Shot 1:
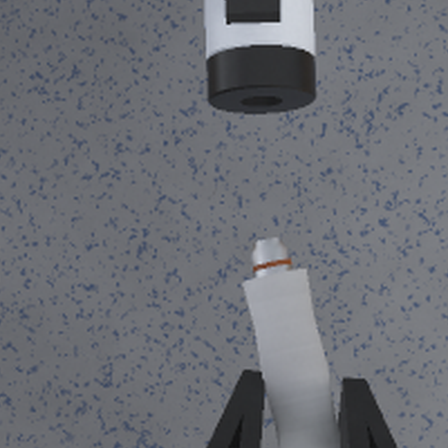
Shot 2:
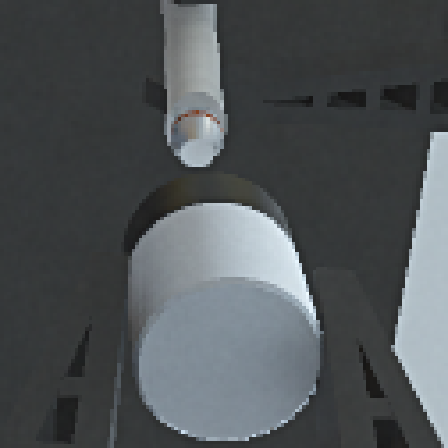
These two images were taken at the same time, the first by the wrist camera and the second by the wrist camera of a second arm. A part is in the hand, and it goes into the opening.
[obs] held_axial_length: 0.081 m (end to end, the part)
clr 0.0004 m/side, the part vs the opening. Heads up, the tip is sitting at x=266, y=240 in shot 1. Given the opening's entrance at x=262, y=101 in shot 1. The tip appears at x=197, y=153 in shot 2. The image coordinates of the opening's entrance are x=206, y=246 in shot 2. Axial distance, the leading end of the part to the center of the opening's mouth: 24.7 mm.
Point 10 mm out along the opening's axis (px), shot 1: x=263, y=157
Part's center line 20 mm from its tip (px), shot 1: x=291, y=356
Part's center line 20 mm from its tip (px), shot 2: x=192, y=72
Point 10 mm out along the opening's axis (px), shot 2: x=198, y=205
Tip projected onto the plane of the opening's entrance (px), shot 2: x=216, y=245
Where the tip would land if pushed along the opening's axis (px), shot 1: x=262, y=99
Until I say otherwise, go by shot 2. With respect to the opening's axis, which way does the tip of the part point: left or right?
Left
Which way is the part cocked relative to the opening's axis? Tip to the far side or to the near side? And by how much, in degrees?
9° to the far side
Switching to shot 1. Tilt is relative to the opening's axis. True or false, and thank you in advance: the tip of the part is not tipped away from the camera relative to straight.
False
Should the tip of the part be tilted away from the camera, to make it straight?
No
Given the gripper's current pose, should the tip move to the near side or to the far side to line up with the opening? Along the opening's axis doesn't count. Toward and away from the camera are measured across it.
Far side
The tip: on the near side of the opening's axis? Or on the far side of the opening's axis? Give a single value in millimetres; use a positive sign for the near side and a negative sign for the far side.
1.2
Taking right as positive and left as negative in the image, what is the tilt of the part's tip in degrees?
-10°
